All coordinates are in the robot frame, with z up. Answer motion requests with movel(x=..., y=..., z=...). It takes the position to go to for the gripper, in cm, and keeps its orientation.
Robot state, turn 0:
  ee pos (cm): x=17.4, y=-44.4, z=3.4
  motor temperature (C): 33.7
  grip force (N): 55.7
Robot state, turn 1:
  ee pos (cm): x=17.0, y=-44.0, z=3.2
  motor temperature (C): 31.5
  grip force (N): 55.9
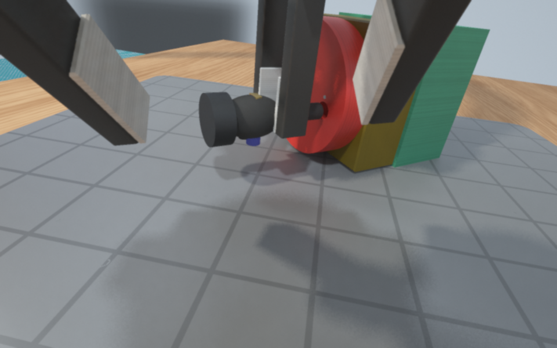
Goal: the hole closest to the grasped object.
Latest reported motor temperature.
31.5 C
